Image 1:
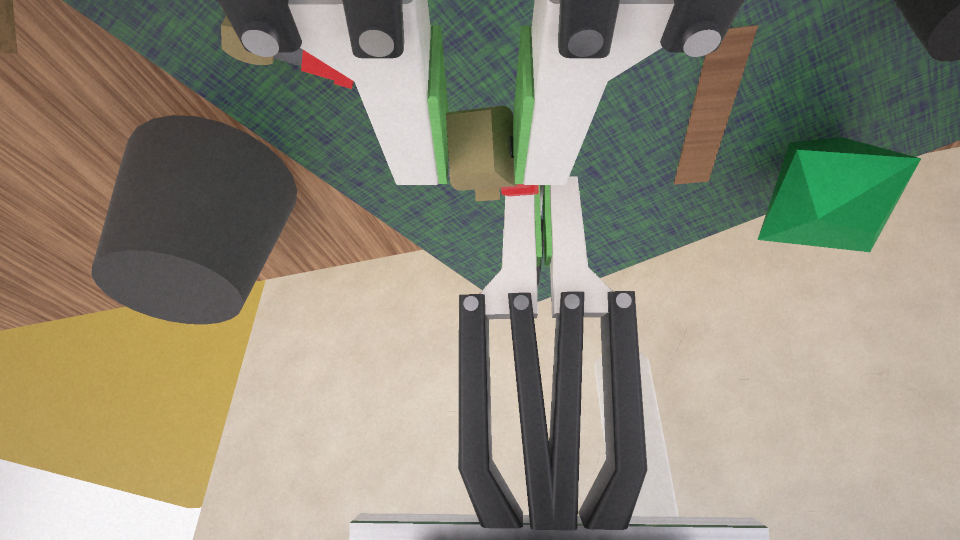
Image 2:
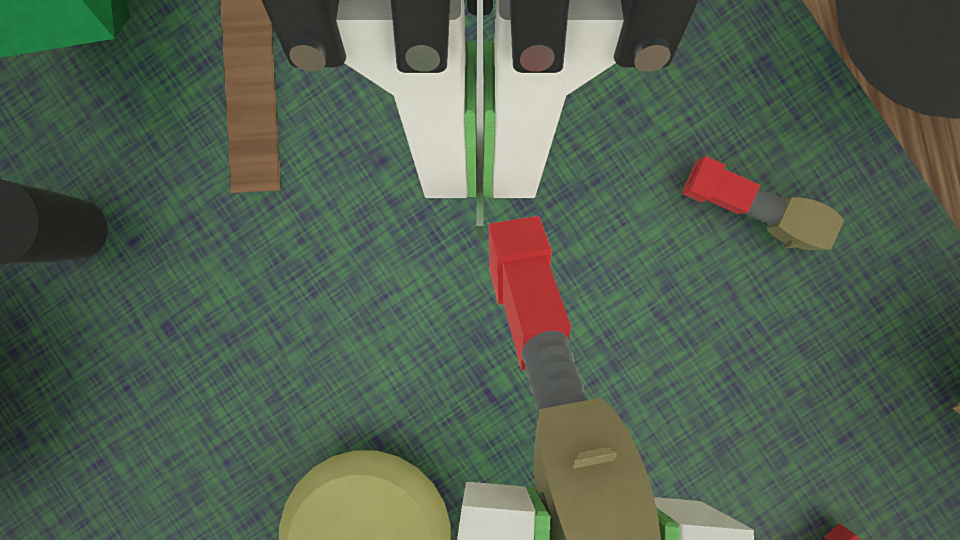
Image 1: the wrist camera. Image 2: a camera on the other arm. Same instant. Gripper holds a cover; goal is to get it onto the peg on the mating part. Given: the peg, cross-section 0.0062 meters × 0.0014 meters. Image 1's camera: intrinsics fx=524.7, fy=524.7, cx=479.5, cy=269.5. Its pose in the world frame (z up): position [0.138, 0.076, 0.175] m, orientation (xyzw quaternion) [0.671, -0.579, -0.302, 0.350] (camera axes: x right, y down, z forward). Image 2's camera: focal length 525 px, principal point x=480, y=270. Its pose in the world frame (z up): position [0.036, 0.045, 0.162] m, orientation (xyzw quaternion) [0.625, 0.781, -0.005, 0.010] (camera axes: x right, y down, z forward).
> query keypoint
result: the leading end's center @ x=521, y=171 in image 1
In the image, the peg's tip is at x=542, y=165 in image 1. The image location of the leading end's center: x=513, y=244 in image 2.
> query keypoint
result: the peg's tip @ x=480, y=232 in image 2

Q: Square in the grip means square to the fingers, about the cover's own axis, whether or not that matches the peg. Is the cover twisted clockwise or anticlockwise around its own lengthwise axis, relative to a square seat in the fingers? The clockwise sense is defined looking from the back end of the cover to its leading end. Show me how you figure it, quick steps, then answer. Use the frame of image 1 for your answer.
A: Across its leading end, its midline runs from x=520, y=146 to x=523, y=195
Square in the fingers, that would run from x=522, y=146 to x=521, y=195
So it's rolled about 4° anticlockwise
So: anticlockwise
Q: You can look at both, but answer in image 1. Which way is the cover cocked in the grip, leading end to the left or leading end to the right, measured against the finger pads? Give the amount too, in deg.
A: 15 degrees right
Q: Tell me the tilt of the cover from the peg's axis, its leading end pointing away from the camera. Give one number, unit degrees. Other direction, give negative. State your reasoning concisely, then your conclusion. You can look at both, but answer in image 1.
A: Leading end at x=521, y=171
50 mm back along its center line: x=478, y=147
If it were straight, that would be at x=521, y=65
The difference has a component of 73.4 px nearer to the camera
At about 4.39 px/mm, that's 73.4 / 4.39 = 16.7 mm
Its back end leans asin(16.7 / 50) = 20° that way, so its leading end points further from the camera
So: 20
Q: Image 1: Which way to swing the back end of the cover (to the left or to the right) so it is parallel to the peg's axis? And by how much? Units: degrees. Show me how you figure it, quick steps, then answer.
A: Leading end at x=521, y=171
50 mm back along its center line: x=478, y=147
If it were straight, that would be at x=521, y=65
The difference has a component of 39.1 px to the left
At about 4.91 px/mm, that's 39.1 / 4.91 = 8.0 mm
Its back end leans asin(8.0 / 50) = 9° that way, so its leading end points to the right
So: 9 degrees right
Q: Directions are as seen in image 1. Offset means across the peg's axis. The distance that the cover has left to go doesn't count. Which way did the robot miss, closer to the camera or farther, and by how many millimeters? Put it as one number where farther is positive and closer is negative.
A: -4.2 mm
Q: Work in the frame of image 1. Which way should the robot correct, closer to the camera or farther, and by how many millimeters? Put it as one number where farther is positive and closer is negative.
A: +4.2 mm
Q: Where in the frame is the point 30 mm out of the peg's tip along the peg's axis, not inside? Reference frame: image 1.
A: x=546, y=111
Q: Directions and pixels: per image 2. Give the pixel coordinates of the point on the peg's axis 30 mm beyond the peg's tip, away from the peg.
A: x=480, y=384
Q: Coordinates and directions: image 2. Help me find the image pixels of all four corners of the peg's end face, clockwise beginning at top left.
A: x=476, y=225, x=483, y=225, x=483, y=238, x=476, y=238
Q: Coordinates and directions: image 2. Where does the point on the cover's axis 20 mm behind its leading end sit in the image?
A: x=539, y=332
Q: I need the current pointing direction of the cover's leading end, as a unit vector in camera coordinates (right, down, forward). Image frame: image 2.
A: [-0.18, -0.76, 0.62]
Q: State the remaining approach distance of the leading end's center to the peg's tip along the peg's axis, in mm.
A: 4.3 mm
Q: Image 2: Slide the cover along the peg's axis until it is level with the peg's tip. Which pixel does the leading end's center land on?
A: x=512, y=224
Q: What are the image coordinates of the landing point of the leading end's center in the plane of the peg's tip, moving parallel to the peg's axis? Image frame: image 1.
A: x=521, y=177
